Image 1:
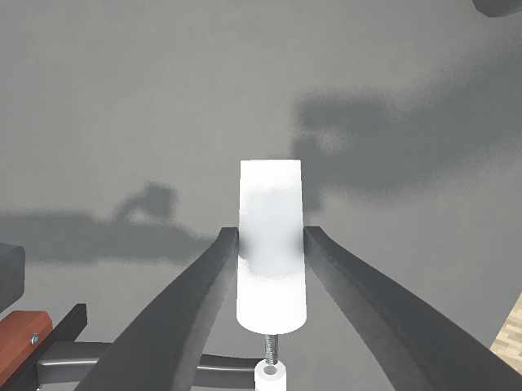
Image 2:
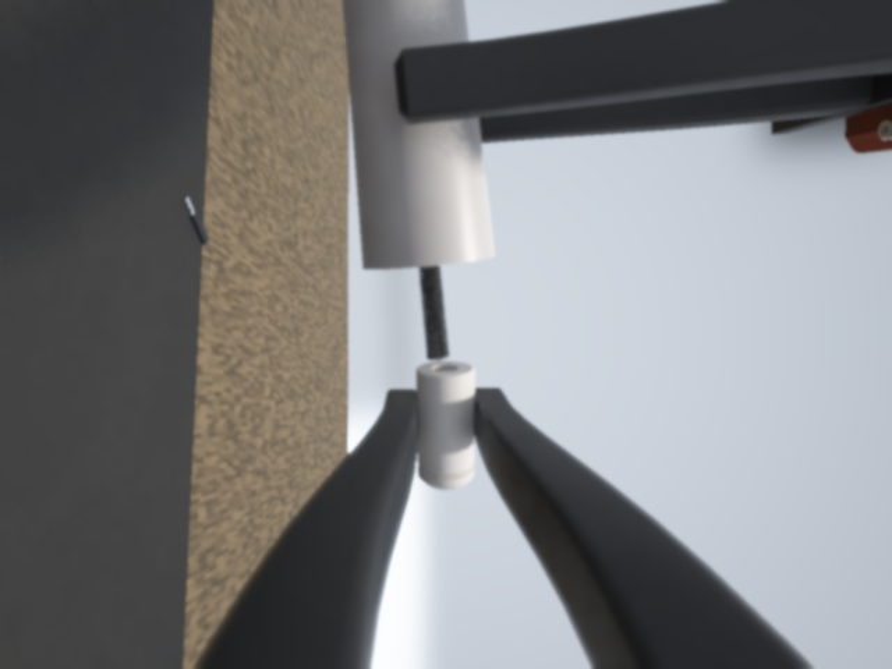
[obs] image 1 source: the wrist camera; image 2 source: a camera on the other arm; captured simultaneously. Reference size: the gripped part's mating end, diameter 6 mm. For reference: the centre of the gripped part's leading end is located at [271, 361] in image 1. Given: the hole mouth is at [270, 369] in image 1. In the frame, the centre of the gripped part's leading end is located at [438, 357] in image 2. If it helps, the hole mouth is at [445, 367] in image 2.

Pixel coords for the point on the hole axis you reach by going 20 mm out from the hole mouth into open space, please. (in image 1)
[269, 330]
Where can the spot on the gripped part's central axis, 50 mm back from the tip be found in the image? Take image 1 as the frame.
[271, 256]
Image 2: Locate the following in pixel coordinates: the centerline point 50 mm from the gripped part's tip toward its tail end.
[417, 142]
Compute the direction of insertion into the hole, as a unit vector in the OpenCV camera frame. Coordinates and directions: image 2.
[0.01, 0.98, 0.20]
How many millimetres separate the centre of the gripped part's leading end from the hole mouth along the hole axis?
2 mm
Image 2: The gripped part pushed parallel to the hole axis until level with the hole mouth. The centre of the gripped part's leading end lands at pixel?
[438, 367]
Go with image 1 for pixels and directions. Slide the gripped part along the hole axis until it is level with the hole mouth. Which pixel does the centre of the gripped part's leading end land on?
[271, 366]
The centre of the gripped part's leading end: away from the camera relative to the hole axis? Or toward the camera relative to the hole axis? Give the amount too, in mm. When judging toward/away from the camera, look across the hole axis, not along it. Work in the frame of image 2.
Away, 1 mm
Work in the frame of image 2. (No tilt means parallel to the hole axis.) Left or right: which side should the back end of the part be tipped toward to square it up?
Right
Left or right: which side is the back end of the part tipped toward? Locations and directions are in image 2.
Left
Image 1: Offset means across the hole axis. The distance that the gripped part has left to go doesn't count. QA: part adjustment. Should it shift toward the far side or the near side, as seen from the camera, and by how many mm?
Near side, 2 mm
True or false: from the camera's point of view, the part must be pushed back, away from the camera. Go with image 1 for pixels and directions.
False
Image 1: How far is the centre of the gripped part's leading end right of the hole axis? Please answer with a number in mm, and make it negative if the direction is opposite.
1
